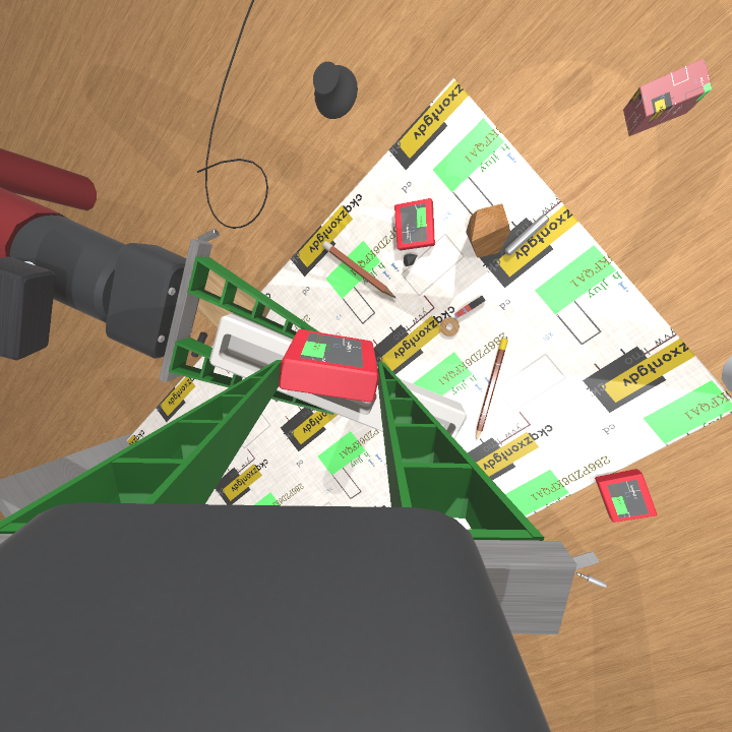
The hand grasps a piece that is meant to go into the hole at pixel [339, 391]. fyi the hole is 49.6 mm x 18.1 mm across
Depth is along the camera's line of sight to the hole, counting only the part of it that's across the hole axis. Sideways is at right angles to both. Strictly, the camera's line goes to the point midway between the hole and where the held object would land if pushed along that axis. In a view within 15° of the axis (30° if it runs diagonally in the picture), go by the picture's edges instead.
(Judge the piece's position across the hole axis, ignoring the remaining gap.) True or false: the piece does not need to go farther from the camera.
False

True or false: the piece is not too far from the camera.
True

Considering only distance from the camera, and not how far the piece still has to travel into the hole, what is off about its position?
It is too close to the camera

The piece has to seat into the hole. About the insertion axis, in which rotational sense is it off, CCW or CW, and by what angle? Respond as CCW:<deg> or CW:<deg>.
CCW:11.5

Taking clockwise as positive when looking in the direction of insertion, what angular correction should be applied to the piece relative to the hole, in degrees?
11.5°

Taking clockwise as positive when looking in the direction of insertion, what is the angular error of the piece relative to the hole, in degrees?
-11.5°

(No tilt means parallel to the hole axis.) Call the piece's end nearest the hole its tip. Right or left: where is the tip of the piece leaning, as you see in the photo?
left

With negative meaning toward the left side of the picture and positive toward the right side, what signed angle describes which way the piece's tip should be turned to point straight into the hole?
+6.8°

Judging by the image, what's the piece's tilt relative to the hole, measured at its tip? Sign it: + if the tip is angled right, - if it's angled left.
-6.8°

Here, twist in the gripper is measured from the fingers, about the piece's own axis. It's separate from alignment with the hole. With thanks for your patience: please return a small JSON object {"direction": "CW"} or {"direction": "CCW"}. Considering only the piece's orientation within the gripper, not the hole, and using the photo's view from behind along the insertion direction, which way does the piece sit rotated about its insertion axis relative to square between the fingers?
{"direction": "CW"}

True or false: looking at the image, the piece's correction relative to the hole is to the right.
True

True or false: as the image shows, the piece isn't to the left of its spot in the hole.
False

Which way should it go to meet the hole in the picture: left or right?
Right
